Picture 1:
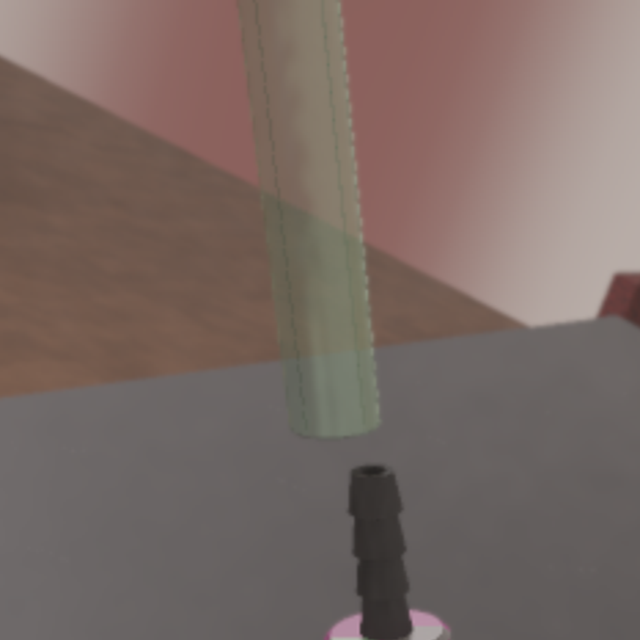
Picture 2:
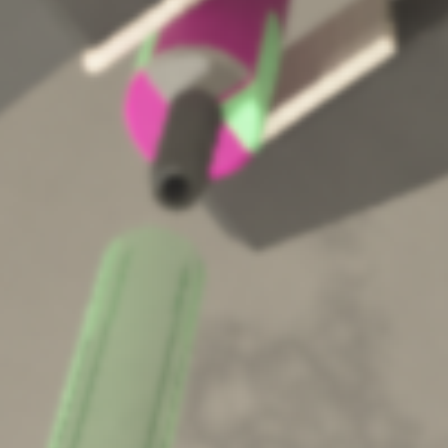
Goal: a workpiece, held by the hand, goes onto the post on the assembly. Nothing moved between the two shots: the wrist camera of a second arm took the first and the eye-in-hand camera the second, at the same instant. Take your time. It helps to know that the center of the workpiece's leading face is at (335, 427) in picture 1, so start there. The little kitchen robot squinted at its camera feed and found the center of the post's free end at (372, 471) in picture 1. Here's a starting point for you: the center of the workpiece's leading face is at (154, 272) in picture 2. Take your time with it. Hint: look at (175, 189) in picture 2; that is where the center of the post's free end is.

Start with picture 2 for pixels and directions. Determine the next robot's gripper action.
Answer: Shift the workpiece 5.7 mm to the near side. Then slide it straight on.
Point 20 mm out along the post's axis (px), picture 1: (348, 211)
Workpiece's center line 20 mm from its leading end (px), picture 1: (307, 171)
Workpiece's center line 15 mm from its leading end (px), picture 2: (130, 368)
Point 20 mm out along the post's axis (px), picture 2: (142, 312)
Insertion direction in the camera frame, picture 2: [0.00, -0.51, 0.86]
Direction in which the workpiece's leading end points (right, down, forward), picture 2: [-0.01, -0.51, 0.86]
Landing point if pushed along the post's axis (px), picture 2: (157, 259)
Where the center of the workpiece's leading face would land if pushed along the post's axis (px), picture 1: (338, 454)
